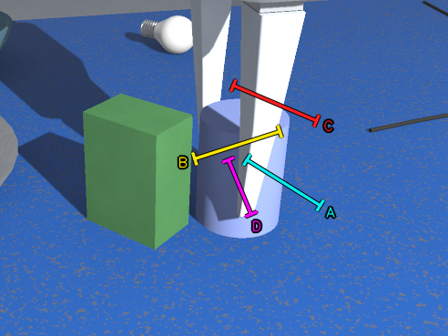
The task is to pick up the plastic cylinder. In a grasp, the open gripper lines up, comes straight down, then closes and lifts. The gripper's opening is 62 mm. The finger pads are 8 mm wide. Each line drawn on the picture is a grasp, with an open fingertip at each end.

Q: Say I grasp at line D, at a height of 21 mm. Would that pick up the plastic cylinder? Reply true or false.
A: true
